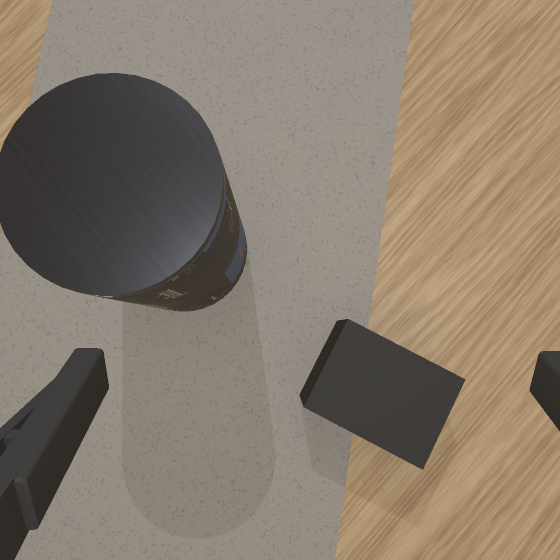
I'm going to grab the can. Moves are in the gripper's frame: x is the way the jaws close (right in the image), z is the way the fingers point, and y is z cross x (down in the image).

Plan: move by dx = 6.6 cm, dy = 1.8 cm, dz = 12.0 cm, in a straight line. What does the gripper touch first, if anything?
Nothing
